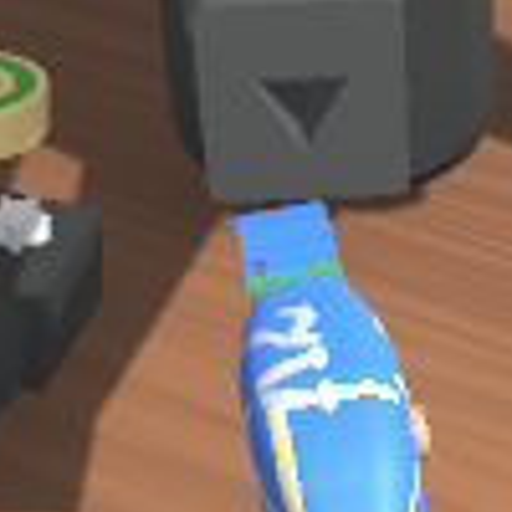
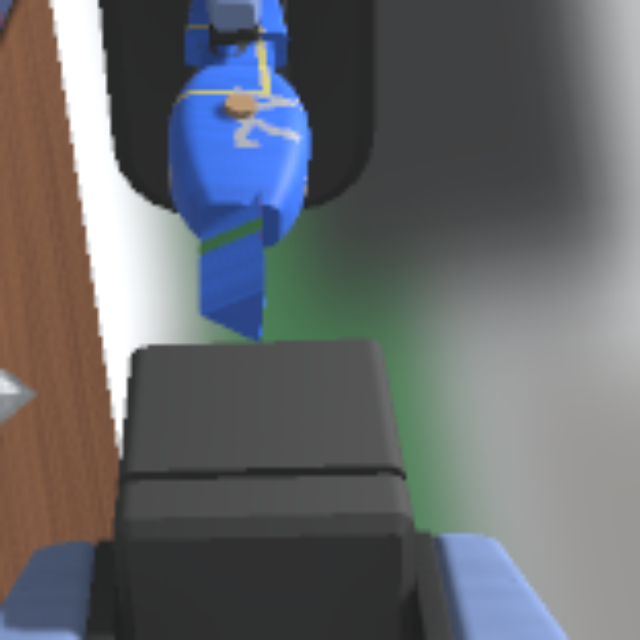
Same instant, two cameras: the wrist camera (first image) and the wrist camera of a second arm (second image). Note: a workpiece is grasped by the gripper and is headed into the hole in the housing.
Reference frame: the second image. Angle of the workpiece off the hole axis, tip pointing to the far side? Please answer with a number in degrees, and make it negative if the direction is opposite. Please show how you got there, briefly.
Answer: Tip at (241, 317)
50 mm back along its center line: (236, 79)
If it were straight, that would be at (237, 122)
The difference has a component of 44.0 px to the near side
At about 6.37 px/mm, that's 44.0 / 6.37 = 6.9 mm
Its tail end leans asin(6.9 / 50) = 8° that way, so its tip points to the far side
Final answer: 8
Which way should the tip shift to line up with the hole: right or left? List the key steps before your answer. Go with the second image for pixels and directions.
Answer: Tip at (241, 317), hole at (259, 435)
Gap along the axis ≈ 22.6 mm
Pushed straight in, it lands at (244, 449)
Its miss has a component of 14.6 px left
Scale that way ≈ 10.44 px/mm
Offset = 14.6 / 10.44 = 1.4 mm
Final answer: right
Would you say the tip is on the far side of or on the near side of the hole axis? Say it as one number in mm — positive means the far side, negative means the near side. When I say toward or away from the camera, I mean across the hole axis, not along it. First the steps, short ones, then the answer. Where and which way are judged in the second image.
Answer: The second image: tip at (241, 317), hole at (259, 435)
The first image: tip at (283, 229), hole at (302, 103)
Let g be the gap along the axis, d the offset away from the second image's camera, and s the offset to the right in the second image
s ≈ -1.4 mm
In the second image it looks 13.0 mm out along the axis: 0.63 g - 0.77 d - 0.01 s = 13.0
In the first image it looks -1.5 mm across the axis (right is positive): -1.0 d - 0.1 s = -1.5
Solving: g = 22.6 mm, d = 1.6 mm
Final answer: 1.6
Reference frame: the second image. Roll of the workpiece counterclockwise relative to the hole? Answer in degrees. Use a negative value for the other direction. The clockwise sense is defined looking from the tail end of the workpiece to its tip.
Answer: 5
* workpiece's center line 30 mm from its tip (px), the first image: (326, 428)
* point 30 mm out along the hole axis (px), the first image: (298, 259)
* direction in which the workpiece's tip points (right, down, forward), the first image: [-0.10, -0.47, 0.88]
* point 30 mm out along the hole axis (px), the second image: (252, 268)
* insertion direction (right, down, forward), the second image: [-0.04, 0.49, -0.87]
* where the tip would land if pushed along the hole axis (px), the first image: (288, 116)
